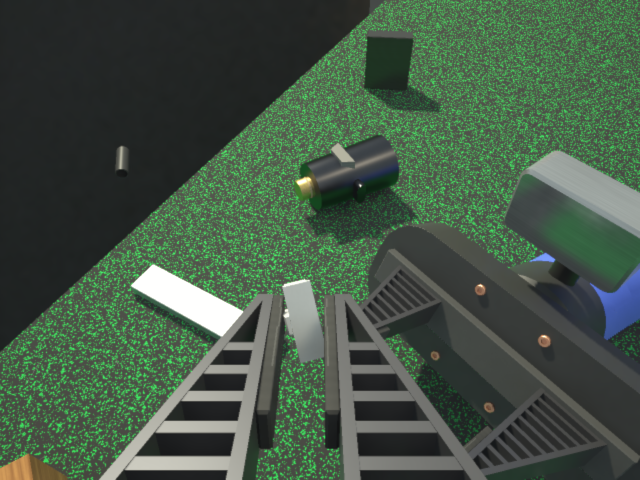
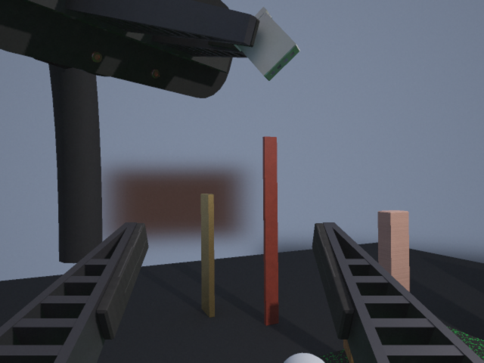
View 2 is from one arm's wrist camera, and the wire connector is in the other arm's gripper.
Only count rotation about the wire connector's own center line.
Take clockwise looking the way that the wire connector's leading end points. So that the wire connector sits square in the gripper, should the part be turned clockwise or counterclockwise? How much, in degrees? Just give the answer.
clockwise, 14 degrees
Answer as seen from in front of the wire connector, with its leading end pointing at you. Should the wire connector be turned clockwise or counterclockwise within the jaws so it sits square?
counterclockwise
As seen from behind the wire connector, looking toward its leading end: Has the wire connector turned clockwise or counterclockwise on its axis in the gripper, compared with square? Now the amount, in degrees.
counterclockwise, 14 degrees
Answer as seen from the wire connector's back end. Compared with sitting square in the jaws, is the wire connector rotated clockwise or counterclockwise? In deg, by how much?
counterclockwise, 14 degrees
